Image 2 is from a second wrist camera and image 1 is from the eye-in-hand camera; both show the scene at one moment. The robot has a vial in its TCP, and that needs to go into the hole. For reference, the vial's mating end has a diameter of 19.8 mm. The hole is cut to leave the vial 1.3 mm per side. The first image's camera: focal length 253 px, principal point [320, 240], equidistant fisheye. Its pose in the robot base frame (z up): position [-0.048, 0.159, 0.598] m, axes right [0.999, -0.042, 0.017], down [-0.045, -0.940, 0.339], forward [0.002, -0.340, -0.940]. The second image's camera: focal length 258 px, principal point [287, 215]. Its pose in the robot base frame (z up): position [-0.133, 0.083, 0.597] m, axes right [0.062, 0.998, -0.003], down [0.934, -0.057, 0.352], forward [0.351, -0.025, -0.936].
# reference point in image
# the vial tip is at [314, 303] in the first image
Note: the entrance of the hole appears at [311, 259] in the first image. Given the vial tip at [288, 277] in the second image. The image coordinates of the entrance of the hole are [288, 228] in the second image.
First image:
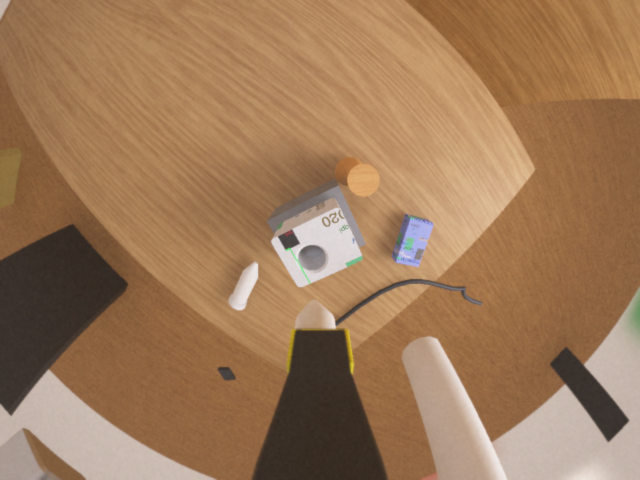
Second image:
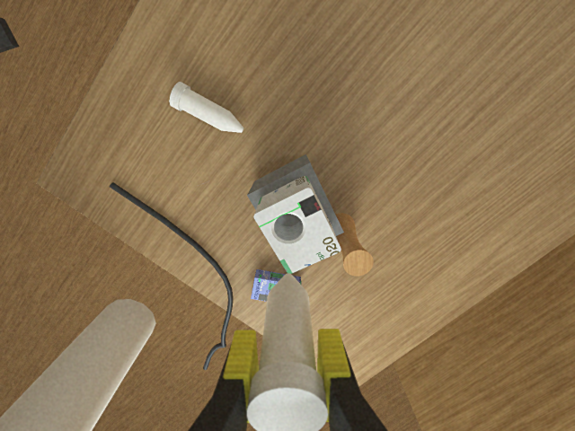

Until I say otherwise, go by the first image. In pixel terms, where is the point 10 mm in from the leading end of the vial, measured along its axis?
[314, 313]
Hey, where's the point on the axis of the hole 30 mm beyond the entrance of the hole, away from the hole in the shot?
[311, 277]
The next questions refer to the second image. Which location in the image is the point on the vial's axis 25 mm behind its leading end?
[288, 310]
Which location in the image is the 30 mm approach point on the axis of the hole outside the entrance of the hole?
[288, 246]
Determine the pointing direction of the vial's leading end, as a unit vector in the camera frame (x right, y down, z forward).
[0.01, -0.38, 0.93]
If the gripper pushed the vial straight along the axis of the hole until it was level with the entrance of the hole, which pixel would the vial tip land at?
[288, 230]
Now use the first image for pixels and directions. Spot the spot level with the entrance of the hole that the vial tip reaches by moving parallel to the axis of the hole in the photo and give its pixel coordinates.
[314, 259]
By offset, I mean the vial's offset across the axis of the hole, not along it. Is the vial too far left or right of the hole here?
right
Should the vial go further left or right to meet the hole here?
left
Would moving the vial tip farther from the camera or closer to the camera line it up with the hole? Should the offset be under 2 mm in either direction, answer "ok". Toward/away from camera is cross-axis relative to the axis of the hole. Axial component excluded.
ok
